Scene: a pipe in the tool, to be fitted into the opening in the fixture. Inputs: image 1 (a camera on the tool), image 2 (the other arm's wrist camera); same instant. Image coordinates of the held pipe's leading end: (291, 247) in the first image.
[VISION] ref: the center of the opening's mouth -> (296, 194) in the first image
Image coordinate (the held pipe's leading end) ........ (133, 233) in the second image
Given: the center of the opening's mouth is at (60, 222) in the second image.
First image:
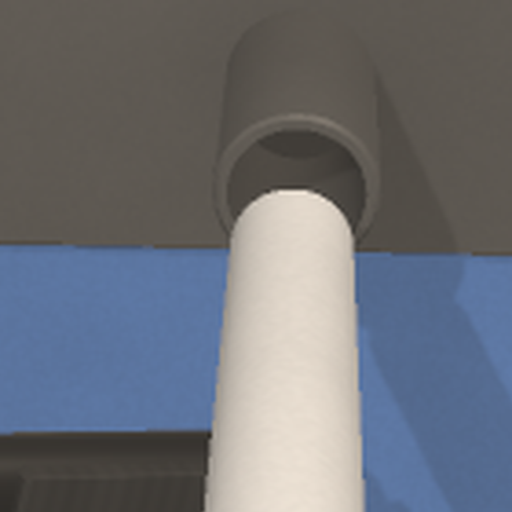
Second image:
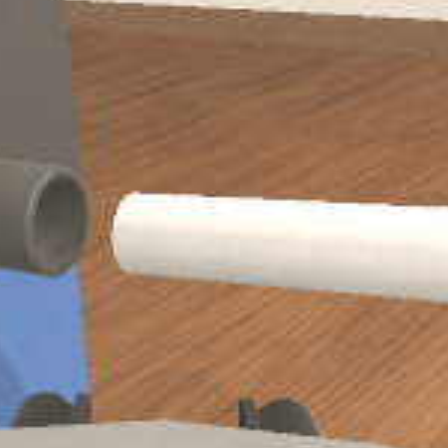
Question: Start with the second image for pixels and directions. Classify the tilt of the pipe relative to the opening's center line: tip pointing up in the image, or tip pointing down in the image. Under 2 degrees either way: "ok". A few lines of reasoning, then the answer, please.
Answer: Tip at (133, 233)
30 mm back along its center line: (367, 249)
If it were straight, that would be at (367, 266)
The difference has a component of 16.8 px up in the image
At about 9.15 px/mm, that's 16.8 / 9.15 = 1.8 mm
Its tail end leans asin(1.8 / 30) = 3° that way, so its tip points down in the image
Final answer: Down
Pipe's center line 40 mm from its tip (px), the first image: (285, 463)
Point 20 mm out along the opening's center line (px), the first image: (293, 295)
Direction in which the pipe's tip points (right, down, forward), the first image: [0.00, -0.32, 0.95]
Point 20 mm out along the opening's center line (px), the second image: (198, 242)
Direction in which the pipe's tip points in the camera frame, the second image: [-0.86, -0.11, 0.49]
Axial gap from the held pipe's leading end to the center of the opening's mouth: 11.1 mm
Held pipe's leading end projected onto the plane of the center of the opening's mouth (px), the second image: (59, 222)
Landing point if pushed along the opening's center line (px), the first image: (293, 193)
